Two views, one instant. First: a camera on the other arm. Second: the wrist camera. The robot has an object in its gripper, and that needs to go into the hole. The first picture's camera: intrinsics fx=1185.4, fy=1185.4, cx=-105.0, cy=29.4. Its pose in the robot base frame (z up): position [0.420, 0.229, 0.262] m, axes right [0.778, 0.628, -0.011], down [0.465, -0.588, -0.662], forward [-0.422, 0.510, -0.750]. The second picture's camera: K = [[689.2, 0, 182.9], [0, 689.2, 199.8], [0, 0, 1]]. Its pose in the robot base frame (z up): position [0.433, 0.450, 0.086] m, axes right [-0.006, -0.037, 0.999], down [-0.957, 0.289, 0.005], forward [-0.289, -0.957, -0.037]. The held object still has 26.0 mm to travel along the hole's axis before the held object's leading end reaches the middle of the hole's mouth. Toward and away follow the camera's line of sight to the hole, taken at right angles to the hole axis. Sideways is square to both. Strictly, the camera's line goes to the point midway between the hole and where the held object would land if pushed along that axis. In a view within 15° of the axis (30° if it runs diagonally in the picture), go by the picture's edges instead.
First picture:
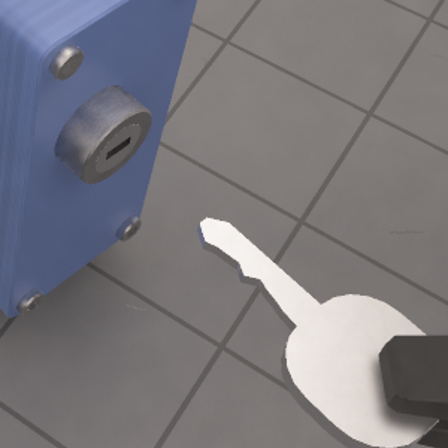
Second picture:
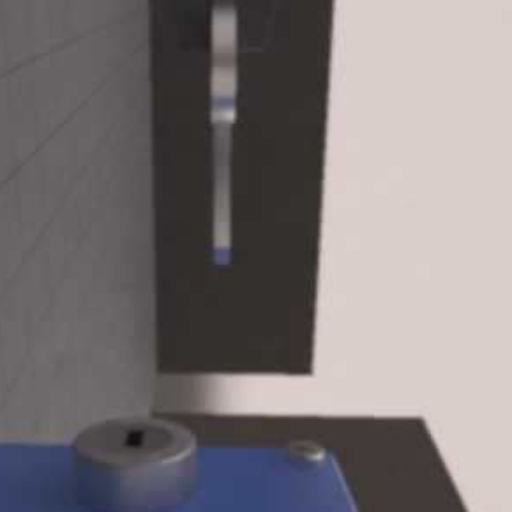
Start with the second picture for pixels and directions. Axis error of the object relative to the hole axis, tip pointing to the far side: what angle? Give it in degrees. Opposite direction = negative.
0
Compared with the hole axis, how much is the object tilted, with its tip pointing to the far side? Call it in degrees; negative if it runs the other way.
0
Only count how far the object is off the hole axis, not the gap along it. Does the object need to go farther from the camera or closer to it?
Closer to the camera, by 7.6 mm.
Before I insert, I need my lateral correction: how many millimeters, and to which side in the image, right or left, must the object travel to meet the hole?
13.7 mm, left
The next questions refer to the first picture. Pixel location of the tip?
[202, 224]
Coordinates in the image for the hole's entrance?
[118, 148]
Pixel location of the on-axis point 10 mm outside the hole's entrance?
[155, 182]
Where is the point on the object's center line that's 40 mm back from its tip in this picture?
[397, 400]
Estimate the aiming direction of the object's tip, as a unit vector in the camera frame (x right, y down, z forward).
[-0.61, -0.59, 0.53]
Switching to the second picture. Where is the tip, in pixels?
[221, 263]
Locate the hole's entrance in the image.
[134, 438]
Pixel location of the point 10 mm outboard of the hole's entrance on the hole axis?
[134, 374]
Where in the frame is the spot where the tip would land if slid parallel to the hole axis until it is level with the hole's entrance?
[220, 420]
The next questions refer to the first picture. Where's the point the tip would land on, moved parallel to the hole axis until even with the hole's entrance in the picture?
[95, 127]
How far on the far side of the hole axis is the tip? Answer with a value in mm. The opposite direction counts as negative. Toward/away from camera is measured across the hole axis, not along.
-15.7
